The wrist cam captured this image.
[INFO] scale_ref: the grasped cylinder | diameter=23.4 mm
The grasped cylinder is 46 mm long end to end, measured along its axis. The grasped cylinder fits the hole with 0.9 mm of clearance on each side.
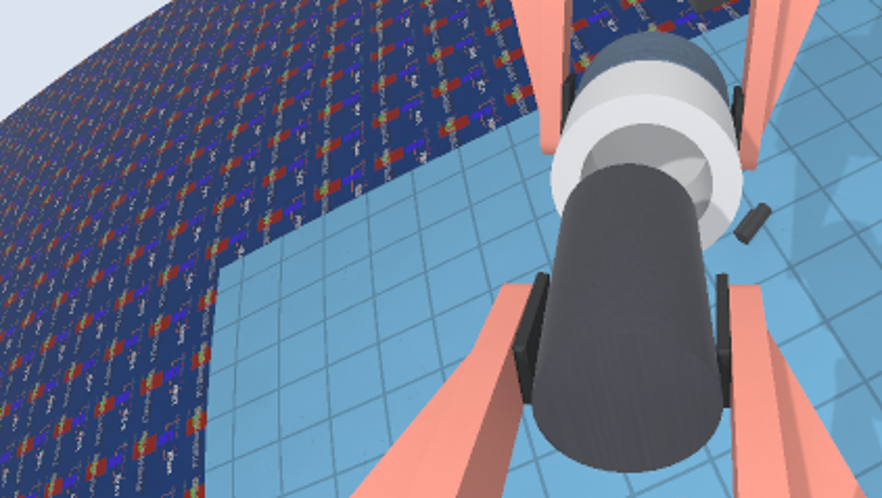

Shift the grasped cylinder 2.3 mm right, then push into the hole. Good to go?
Not yet. Swing the grasped cylinder's tail end 3° left, pivoting on its tip. Then make that move, and guide it straight in.
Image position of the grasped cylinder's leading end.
(629, 225)
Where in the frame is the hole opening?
(646, 185)
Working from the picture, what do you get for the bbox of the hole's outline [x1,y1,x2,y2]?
[580, 123, 712, 242]
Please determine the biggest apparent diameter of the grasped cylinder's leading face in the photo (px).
136 px
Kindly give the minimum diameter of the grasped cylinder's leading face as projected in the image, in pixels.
118 px
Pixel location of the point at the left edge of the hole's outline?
(580, 178)
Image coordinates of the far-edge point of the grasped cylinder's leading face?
(624, 281)
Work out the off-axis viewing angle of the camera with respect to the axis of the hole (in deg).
27°
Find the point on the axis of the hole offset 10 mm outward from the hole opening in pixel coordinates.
(644, 210)
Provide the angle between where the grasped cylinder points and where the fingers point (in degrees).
4°
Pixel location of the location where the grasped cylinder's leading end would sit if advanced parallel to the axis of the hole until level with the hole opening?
(634, 185)
